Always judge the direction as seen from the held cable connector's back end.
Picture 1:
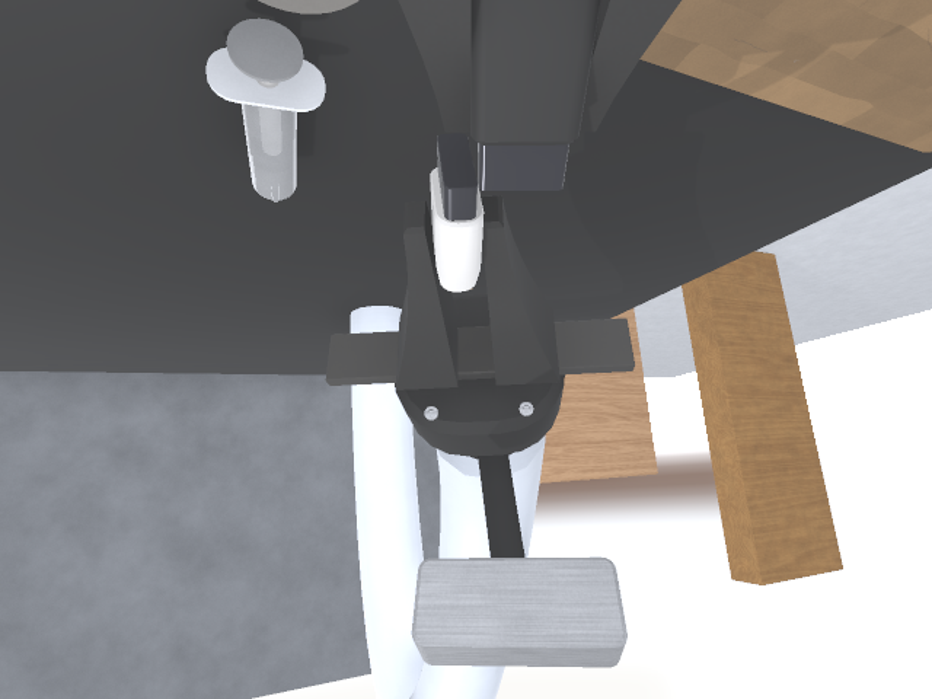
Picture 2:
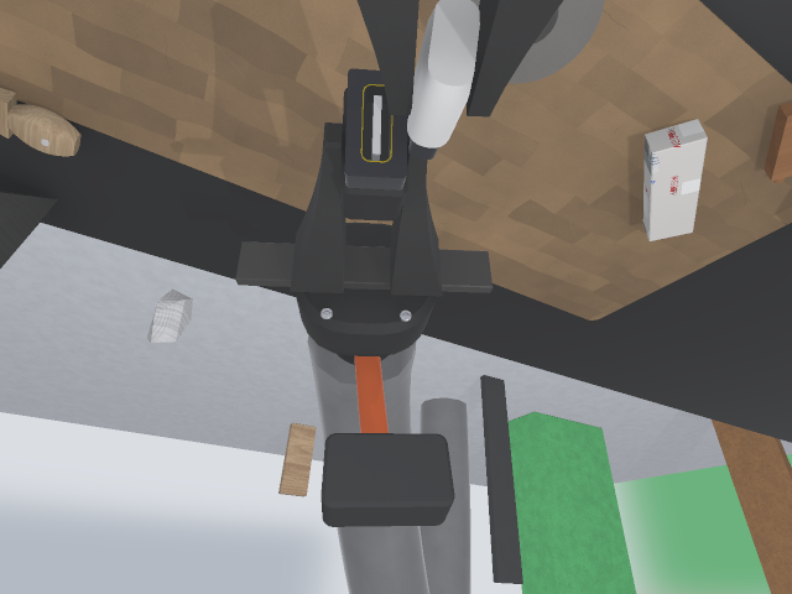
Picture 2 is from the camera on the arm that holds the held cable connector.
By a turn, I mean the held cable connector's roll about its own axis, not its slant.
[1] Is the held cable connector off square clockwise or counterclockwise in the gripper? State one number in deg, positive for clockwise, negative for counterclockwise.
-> 7
